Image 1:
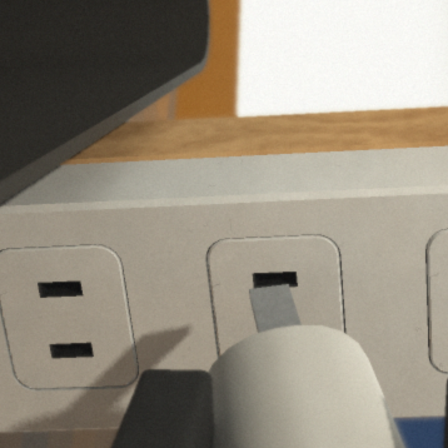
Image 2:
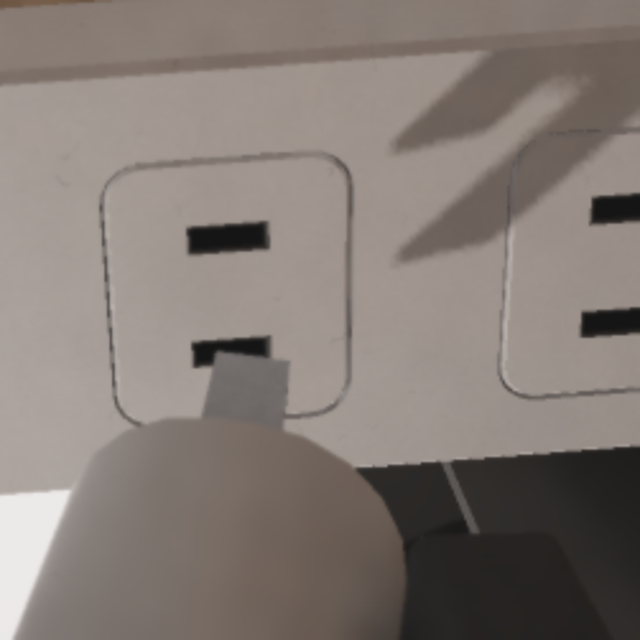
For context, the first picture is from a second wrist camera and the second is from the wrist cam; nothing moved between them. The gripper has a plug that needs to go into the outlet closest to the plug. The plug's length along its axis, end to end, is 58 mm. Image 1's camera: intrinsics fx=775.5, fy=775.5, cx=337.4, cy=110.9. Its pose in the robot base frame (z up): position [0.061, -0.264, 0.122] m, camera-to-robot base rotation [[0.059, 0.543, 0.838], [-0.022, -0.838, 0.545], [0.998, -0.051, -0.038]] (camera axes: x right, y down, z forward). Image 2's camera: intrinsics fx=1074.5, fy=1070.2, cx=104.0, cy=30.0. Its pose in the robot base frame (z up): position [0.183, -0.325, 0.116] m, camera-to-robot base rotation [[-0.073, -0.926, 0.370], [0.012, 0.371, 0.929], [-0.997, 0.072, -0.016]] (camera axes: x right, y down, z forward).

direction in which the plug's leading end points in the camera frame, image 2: [0.22, -0.23, 0.95]
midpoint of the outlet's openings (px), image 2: [230, 296]

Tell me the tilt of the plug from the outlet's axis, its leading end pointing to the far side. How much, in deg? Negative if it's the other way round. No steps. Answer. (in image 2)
8

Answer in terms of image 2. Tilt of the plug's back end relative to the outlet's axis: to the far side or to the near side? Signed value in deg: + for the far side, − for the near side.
-8

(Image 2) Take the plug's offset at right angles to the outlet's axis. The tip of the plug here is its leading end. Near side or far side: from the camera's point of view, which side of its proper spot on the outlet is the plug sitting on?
Far side

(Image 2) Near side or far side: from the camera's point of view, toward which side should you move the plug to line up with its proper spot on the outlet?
Near side
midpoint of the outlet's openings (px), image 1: [277, 311]
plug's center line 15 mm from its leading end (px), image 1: [285, 384]
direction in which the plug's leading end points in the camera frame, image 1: [-0.24, -0.36, 0.90]
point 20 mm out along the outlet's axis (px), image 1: [265, 380]
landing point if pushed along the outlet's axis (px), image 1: [276, 284]
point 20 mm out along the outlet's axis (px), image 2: [267, 433]
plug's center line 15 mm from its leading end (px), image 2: [231, 542]
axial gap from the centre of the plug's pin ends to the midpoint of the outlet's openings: 12.2 mm

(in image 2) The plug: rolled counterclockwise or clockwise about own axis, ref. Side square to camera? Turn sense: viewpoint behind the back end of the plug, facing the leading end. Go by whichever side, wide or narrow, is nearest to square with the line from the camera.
counterclockwise
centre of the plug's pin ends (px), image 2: [250, 426]
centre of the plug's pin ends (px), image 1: [269, 322]

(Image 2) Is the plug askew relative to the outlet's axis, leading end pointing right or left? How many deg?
right, 13°

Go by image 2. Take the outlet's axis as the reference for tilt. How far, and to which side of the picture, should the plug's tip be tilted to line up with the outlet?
13° to the left

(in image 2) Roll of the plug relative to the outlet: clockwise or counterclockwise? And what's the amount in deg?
clockwise, 4°

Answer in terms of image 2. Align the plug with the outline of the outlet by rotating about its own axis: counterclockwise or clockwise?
counterclockwise
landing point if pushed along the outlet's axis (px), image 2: [229, 344]

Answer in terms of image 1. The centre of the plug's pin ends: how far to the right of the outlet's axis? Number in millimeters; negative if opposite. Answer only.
-1.1
